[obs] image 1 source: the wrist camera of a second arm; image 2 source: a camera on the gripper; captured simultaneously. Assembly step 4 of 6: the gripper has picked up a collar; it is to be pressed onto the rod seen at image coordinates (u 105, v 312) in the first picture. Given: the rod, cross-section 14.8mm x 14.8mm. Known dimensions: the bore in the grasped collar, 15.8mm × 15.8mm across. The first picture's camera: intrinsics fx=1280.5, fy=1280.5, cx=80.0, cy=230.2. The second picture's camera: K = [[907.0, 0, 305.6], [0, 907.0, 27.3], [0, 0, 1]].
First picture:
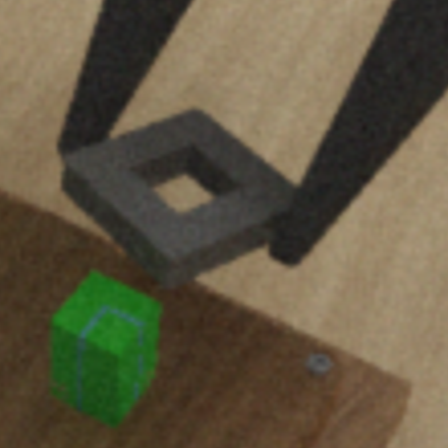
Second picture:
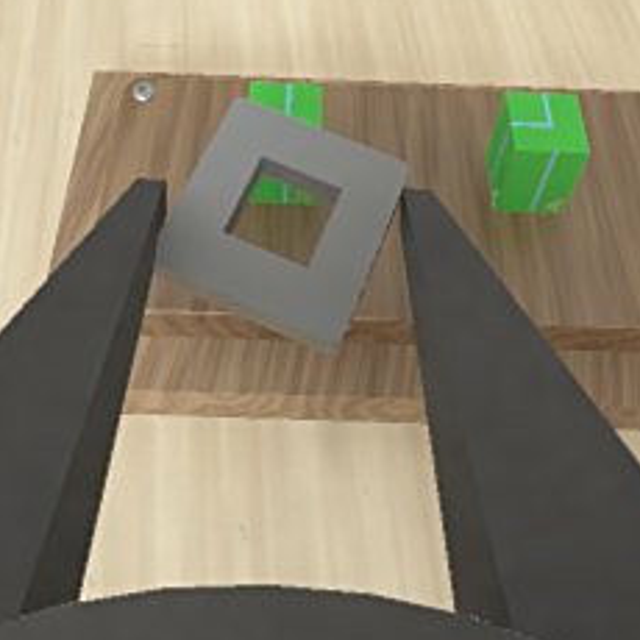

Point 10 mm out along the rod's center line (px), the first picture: (107, 276)
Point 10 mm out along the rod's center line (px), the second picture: (286, 80)

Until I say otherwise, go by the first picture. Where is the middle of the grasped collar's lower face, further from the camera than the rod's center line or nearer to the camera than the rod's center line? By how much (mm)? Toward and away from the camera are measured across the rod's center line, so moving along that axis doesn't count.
25.2 mm further

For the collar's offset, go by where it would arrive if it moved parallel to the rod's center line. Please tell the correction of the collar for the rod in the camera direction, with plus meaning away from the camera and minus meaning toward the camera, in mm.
-25.2 mm
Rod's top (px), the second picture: (285, 111)
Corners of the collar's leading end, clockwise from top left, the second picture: (237, 115), (406, 183), (335, 359), (150, 275)
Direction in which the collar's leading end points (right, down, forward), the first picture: [-0.08, 0.76, 0.65]

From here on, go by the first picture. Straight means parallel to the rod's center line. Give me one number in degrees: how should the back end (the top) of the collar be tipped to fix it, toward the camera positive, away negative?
+6.4°

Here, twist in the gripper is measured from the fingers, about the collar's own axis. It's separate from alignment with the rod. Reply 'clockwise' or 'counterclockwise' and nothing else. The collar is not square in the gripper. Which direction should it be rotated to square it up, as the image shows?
counterclockwise

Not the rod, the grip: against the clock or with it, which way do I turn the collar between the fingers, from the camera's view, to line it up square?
against
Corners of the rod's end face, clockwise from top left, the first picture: (93, 270), (160, 303), (118, 356), (50, 320)
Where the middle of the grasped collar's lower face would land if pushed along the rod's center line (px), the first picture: (179, 219)
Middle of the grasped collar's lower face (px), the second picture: (283, 227)
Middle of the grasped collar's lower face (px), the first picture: (180, 208)

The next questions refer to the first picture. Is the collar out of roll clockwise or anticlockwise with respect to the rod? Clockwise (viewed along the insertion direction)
Clockwise

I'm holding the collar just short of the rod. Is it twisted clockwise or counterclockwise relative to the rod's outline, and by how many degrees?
Clockwise, 22.1 degrees.
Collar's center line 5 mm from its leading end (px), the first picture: (183, 188)
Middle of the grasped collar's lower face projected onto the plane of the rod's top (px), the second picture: (282, 235)

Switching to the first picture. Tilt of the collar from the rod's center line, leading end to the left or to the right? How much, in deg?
3.5 degrees left

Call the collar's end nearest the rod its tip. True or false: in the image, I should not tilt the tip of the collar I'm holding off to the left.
True

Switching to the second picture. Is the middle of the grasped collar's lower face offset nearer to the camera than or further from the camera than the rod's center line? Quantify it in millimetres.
28.3 mm nearer

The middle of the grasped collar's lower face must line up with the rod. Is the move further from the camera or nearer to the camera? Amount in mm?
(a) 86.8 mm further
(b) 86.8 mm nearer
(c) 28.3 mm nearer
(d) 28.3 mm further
d
